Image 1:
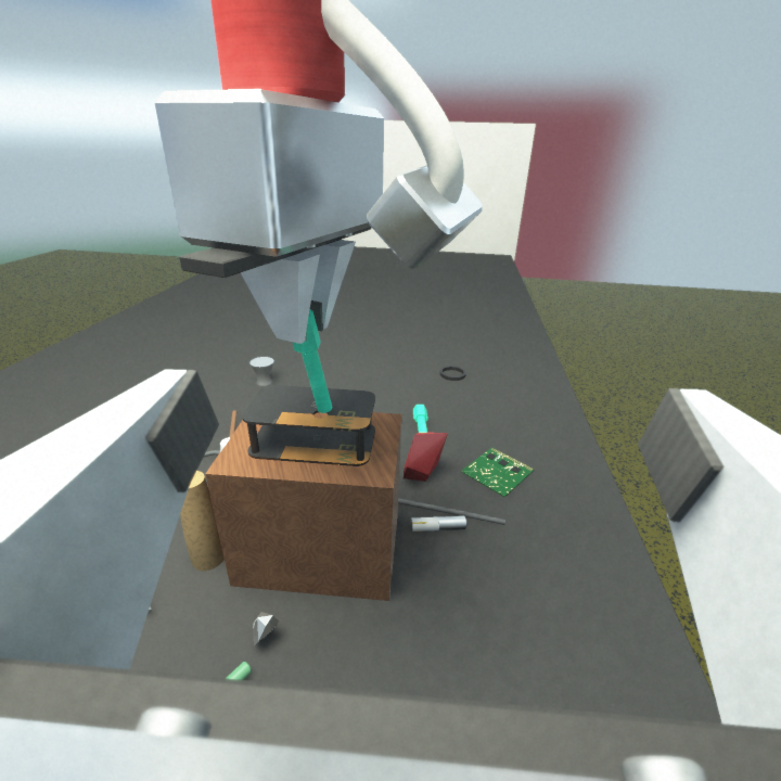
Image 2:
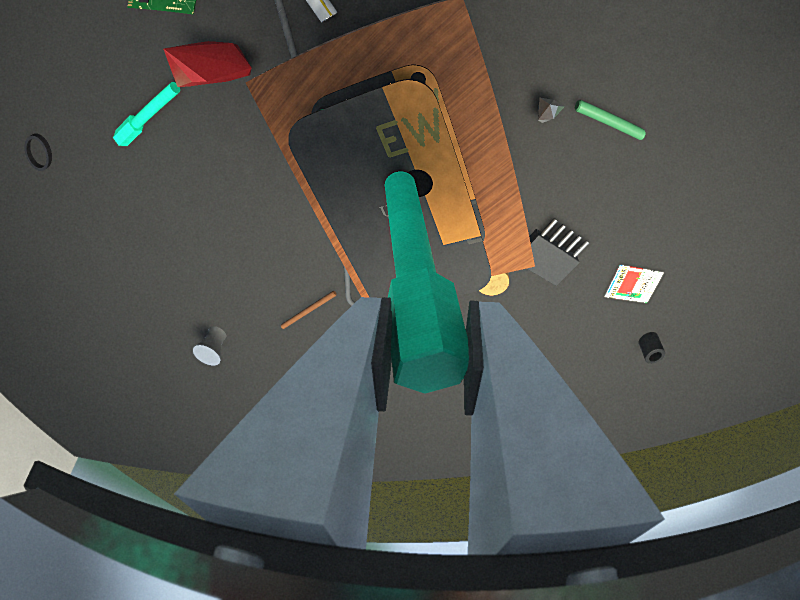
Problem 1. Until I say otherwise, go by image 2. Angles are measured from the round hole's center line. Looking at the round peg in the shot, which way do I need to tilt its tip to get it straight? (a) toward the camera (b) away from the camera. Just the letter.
b
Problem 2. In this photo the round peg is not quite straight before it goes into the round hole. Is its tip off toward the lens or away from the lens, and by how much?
Toward the lens, 4.0°
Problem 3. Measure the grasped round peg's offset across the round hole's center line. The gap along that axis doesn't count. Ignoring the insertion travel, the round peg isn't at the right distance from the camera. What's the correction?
Bring it closer to the camera.
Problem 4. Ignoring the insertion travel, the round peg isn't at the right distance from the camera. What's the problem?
It's too far from the camera.
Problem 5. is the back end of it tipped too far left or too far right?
right
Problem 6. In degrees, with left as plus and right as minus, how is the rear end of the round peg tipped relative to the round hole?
-10.5°
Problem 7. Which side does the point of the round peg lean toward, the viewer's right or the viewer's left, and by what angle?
The viewer's left, 10.5°
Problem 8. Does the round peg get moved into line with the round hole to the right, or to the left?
right
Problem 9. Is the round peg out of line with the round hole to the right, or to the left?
left
